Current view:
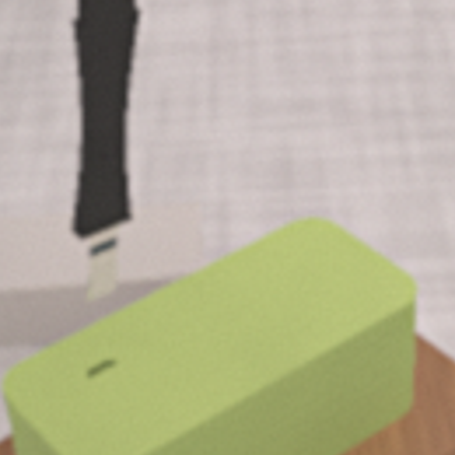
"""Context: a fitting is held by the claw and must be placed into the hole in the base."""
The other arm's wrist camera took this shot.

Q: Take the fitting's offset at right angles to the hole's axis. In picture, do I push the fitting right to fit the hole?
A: No
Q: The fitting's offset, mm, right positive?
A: 1.5 mm
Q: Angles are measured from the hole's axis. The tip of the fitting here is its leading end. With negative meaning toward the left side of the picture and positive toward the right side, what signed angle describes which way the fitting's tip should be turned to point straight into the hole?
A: +8°
